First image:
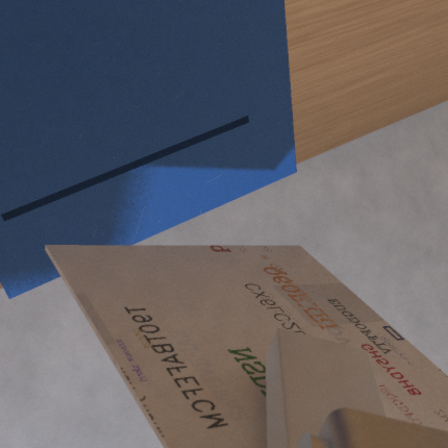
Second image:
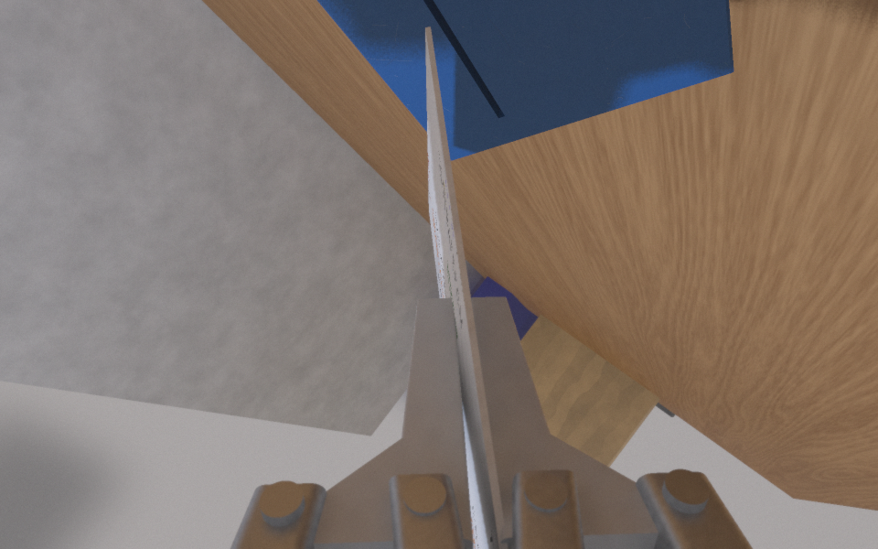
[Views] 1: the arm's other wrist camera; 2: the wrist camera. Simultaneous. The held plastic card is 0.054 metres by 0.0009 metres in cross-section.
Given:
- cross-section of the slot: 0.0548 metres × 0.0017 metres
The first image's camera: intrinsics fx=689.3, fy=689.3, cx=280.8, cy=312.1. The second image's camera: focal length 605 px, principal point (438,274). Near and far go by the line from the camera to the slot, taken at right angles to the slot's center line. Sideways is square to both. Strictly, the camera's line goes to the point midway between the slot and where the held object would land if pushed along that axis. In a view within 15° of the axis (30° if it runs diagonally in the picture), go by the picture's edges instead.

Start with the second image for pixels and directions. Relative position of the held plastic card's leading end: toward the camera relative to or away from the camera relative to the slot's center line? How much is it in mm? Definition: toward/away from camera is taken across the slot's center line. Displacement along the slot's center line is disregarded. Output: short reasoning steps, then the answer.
The second image: tip at (429,135), slot at (455,43)
The first image: tip at (186,246), slot at (133,165)
Let g be the gap along the axis, d the offset away from the second image's camera, and s the offset to the right in the second image
s ≈ -6.2 mm
In the second image it looks 17.1 mm out along the axis: 0.7 g + 0.71 d + 0.02 s = 17.1
In the first image it looks -2.3 mm across the axis (right is positive): 0.7 d + 0.71 s = -2.3
Solving: g = 21.6 mm, d = 3.0 mm
So: Away, 3.0 mm
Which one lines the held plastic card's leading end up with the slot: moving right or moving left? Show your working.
Tip at (429,135), slot at (455,43)
Gap along the axis ≈ 21.4 mm
Pushed straight in, it lands at (427,55)
Its miss has a component of 28.8 px left
Scale that way ≈ 4.64 px/mm
Offset = 28.8 / 4.64 = 6.2 mm
So: Right
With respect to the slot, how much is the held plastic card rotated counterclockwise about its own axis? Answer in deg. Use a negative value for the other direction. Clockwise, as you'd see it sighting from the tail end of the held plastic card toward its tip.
-27
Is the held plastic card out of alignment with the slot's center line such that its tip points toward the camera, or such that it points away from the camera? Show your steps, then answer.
Tip at (429,135)
50 mm back along its center line: (460,370)
If it were straight, that would be at (436,376)
The difference has a component of 3.5 px toward the camera
At about 1.58 px/mm, that's 3.5 / 1.58 = 2.2 mm
Its tail end leans asin(2.2 / 50) = 3° that way, so its tip points away from the camera
So: Away
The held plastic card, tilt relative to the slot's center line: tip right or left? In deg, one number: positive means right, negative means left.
-5
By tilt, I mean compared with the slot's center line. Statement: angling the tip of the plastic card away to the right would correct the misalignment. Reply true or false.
true
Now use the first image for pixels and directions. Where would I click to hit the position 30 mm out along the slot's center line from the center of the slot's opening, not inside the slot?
(200,244)
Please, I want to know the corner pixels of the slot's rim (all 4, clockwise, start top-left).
(4,213), (245,116), (246,123), (7,220)
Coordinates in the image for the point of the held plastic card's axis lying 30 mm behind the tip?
(264,333)
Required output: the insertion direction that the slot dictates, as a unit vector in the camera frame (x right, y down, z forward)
[-0.53, -0.60, 0.60]
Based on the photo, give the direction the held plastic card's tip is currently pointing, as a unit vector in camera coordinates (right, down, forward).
[-0.51, -0.53, 0.67]
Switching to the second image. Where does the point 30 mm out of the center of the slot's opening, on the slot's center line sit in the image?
(461,160)
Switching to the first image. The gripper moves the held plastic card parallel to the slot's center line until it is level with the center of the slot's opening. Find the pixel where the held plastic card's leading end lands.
(141,192)
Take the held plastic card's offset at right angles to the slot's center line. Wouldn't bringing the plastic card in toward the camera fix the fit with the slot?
Yes
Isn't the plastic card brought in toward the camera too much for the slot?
No
